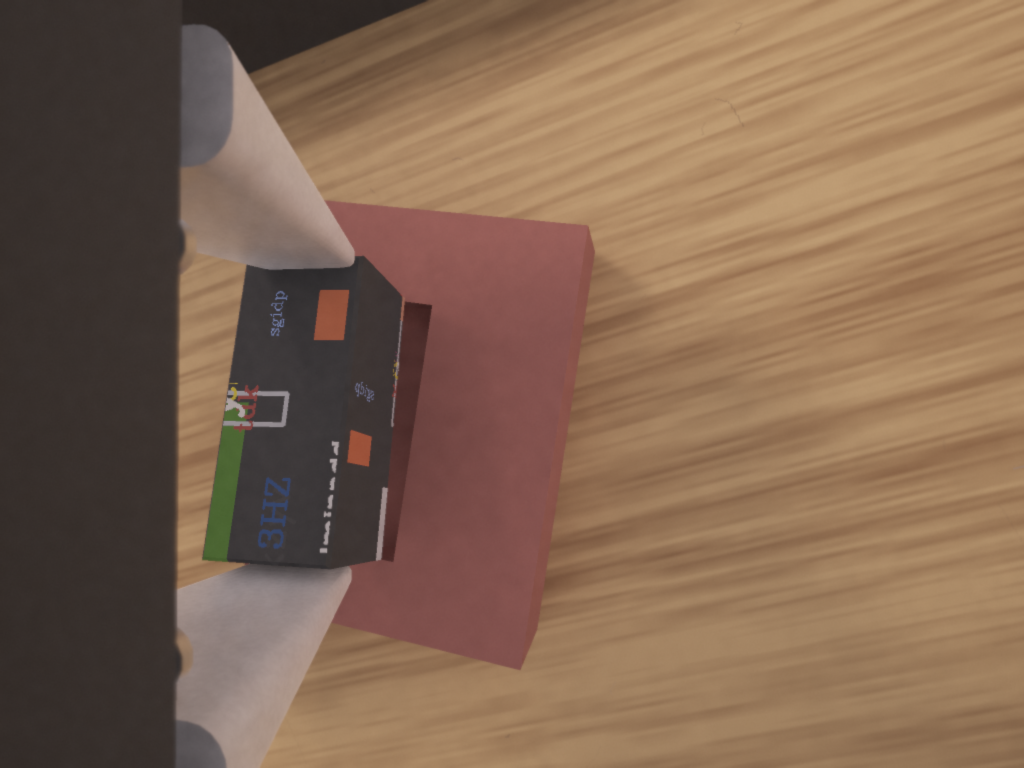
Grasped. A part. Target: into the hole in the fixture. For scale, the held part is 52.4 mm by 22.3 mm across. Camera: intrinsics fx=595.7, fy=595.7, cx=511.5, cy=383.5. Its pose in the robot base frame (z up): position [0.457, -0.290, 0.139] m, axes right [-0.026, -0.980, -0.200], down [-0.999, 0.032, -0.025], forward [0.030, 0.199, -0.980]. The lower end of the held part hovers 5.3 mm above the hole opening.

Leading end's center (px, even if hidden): (342, 422)
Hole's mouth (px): (359, 424)
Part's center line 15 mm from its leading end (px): (305, 409)
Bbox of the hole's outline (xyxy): [290, 291, 432, 562]
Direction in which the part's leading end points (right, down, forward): [0.16, 0.21, 0.96]
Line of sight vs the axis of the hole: 26 degrees
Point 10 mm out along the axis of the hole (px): (336, 426)
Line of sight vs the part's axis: 27 degrees
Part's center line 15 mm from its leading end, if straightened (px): (302, 425)
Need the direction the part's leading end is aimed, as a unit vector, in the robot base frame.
[-0.19, 0.04, -0.98]
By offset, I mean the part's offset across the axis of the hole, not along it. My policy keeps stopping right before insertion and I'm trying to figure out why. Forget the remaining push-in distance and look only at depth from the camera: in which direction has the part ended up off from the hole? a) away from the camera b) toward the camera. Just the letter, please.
a
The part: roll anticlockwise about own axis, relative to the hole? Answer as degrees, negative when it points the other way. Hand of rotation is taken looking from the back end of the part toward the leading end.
8
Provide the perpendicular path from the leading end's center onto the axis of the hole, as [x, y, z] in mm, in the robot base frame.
[-0.7, -1.3, 0.0]
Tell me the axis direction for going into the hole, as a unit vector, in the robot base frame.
[0.00, 0.00, -1.00]
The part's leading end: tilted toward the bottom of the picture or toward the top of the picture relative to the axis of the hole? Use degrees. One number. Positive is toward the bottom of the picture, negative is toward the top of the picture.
11
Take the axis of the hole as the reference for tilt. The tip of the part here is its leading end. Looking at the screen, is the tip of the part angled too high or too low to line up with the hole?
Too low
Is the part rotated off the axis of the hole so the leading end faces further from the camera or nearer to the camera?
Further
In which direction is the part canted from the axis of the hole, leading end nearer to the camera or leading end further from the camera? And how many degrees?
Further, 3 degrees
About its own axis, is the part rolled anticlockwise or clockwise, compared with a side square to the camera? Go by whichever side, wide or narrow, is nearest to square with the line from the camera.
Anticlockwise
